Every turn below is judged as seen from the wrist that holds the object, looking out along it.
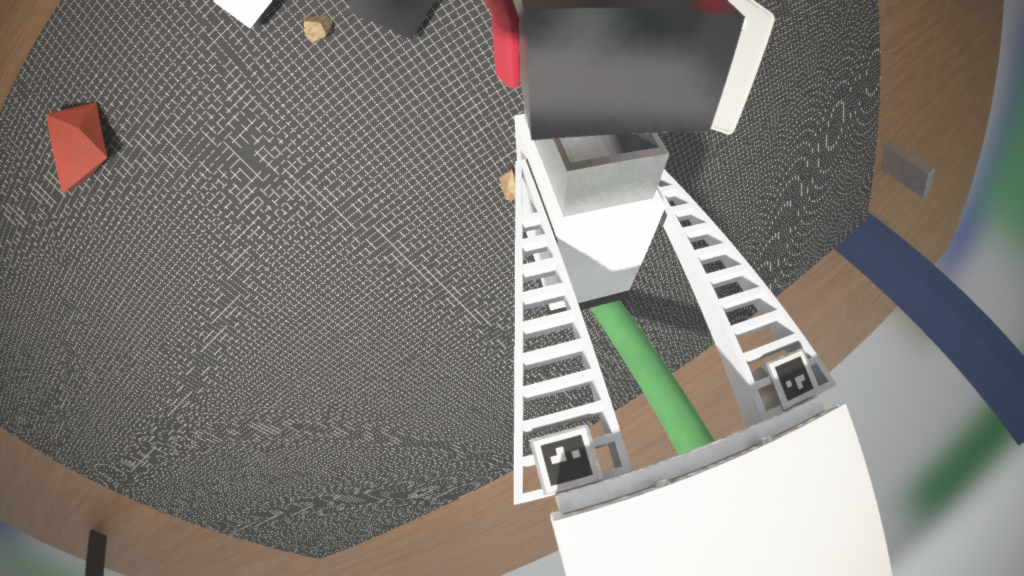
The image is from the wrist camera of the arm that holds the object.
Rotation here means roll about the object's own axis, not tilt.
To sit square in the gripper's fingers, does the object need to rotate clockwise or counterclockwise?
counterclockwise
